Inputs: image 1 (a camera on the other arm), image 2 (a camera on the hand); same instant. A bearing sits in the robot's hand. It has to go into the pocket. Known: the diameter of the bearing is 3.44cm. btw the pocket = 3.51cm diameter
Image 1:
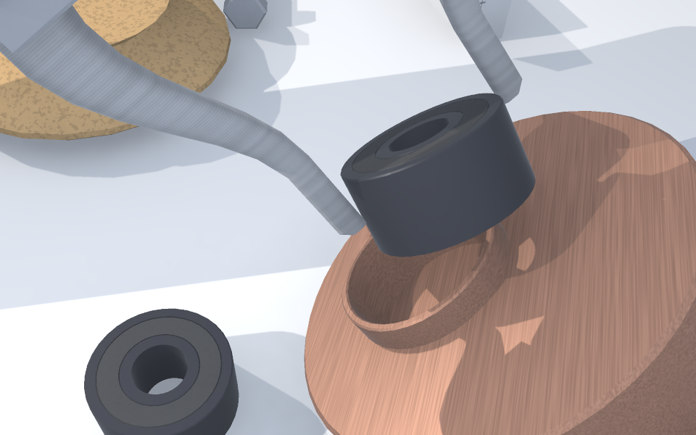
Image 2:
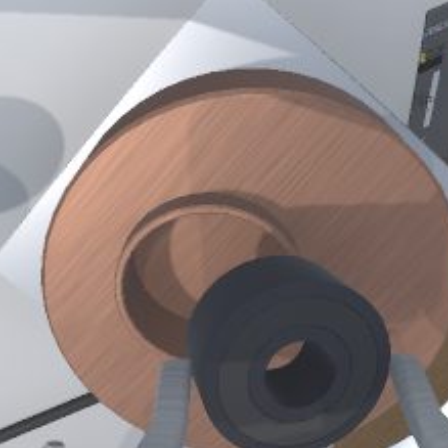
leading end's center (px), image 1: x=453, y=208
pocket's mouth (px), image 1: x=412, y=255
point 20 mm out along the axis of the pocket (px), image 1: x=360, y=194
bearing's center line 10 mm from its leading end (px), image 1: x=433, y=165
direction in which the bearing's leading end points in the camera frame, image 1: [0.45, 0.84, 0.32]
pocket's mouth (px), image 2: x=209, y=294
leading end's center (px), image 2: x=273, y=339
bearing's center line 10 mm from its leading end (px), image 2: x=288, y=359
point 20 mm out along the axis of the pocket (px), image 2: x=206, y=350
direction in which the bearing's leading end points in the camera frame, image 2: [-0.22, -0.04, 0.98]
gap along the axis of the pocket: 6.9 mm
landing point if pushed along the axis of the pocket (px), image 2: x=270, y=320
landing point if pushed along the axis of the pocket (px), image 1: x=469, y=230

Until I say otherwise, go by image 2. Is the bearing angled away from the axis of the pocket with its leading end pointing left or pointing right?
left

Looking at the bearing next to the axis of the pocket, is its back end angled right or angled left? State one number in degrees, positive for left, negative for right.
-13

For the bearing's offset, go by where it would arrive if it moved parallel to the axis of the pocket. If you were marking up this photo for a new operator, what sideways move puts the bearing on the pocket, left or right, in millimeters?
Left, 12.2 mm

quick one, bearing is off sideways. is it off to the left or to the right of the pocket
to the right

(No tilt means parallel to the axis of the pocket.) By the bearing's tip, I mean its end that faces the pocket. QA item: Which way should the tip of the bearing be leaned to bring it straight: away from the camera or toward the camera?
The tip should be leaned 11° toward the camera.

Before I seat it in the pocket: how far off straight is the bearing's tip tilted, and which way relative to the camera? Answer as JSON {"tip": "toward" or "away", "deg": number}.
{"tip": "away", "deg": 11}

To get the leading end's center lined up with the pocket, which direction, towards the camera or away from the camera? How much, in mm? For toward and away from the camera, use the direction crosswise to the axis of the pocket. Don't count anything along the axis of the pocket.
6.8 mm towards

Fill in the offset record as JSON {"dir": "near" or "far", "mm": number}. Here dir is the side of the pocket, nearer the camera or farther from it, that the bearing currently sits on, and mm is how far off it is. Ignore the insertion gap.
{"dir": "far", "mm": 6.8}
